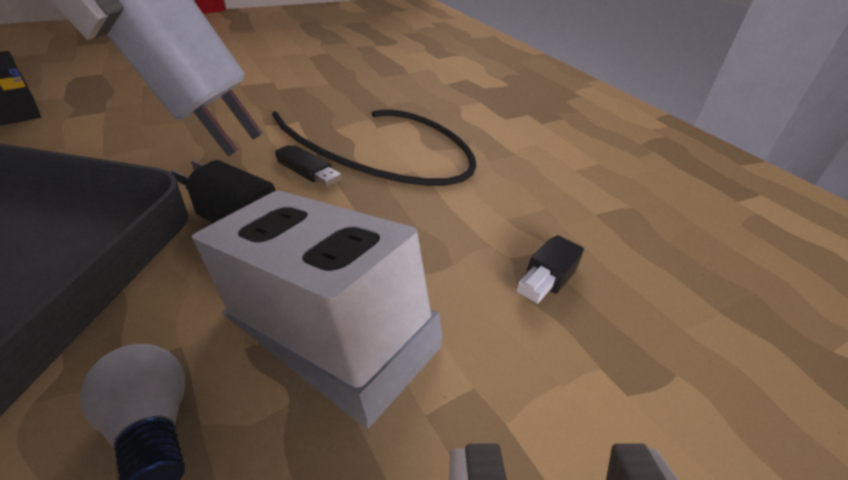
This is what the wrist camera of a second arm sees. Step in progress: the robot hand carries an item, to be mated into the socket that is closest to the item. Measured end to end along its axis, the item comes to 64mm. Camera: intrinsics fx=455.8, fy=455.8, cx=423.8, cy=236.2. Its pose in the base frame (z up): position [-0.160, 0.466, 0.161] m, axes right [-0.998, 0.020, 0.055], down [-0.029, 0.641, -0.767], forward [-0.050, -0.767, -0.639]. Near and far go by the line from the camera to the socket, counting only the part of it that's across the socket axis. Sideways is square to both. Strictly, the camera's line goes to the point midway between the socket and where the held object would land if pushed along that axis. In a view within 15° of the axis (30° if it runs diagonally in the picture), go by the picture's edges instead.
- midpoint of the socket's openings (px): (273, 223)
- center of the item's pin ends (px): (246, 145)
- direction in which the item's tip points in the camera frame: [0.49, 0.78, 0.40]
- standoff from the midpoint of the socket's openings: 32.1 mm
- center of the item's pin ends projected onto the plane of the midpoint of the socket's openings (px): (272, 219)
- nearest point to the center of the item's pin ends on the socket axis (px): (246, 147)

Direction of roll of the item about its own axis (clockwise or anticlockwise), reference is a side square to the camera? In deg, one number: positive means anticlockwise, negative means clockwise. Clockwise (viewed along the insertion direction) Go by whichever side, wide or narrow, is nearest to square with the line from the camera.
31.5

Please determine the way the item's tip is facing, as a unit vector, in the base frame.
[-0.53, 0.20, -0.82]

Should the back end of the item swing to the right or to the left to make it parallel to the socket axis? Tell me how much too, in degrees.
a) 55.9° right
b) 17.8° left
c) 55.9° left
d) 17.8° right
d

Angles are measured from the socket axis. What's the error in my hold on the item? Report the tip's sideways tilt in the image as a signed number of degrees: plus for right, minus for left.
17.8°

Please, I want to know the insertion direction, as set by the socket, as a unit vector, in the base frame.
[-0.19, 0.14, -0.97]

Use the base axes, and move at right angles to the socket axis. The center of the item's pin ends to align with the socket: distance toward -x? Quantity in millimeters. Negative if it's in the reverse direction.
1.0

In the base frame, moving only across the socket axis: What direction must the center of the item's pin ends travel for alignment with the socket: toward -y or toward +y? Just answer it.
+y

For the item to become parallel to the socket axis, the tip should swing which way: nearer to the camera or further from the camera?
further

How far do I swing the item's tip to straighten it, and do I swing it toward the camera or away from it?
13.1°, away from the camera

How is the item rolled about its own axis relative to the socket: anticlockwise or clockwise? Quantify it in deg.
anticlockwise, 5.9°
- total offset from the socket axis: 3.3 mm
